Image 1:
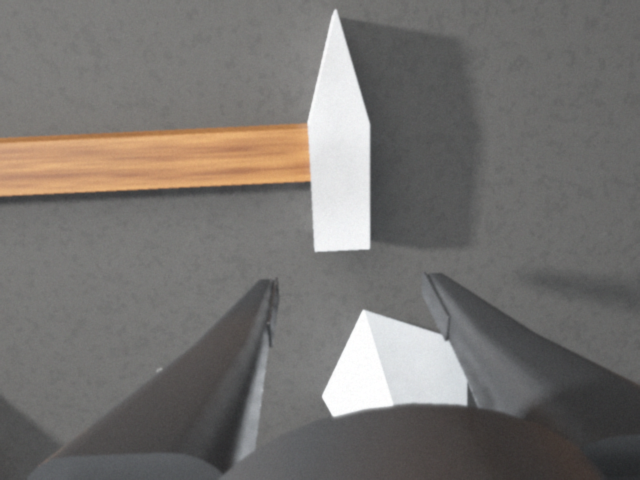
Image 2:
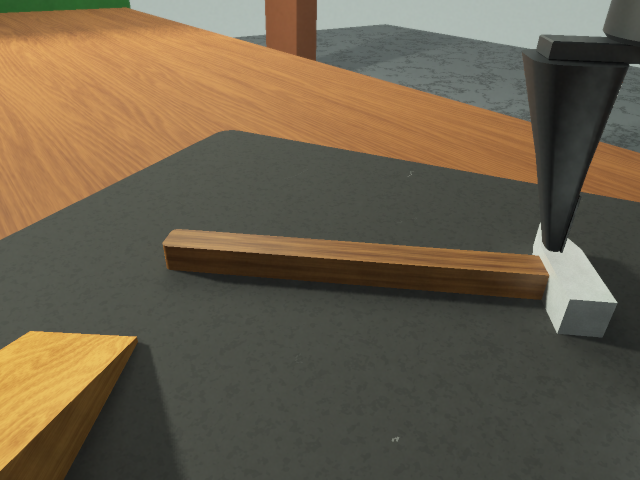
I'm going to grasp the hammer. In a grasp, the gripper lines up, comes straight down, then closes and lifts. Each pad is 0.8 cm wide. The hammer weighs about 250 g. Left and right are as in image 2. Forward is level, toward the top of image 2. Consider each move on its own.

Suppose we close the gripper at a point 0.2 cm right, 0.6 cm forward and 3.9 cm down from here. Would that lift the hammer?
Yes.

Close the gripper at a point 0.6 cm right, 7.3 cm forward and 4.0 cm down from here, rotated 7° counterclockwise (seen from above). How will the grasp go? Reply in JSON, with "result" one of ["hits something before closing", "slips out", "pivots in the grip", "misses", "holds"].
{"result": "holds"}

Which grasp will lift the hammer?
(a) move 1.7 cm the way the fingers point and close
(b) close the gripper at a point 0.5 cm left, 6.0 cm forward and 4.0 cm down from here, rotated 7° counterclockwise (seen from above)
(b)

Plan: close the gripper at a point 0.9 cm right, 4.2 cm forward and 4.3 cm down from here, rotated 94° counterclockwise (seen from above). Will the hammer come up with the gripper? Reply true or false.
false

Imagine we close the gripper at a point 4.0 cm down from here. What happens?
It's held firmly, and lifts cleanly.
